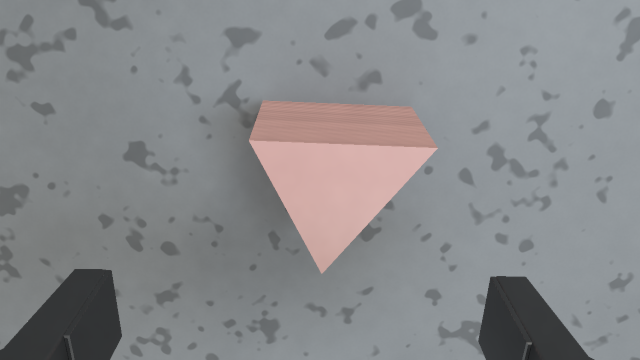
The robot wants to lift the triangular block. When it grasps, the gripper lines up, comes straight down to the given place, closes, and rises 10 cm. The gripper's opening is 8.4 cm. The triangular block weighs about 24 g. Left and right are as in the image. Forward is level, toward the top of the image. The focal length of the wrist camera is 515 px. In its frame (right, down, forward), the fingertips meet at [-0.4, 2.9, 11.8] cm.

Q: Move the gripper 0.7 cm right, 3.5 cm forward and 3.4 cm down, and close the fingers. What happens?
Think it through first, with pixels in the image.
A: Open fingertips: [166, 113] and [486, 120]
Their height above the table: 1.5 cm
Way in: clear.
The fingers overlap it by 2.0 cm from their tips.
Width at the pads: 4.2 cm
Once gripped, the pads press on it head-on.
Weight: about 24 g
Center of mass: [333, 163], 1.0 cm horizontally from the middle of where it's gripped
The pads can hold that.
Answer: It's held firmly, and lifts cleanly.

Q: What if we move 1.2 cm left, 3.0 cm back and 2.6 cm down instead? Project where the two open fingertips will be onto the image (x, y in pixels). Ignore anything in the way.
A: [124, 332] and [406, 336]
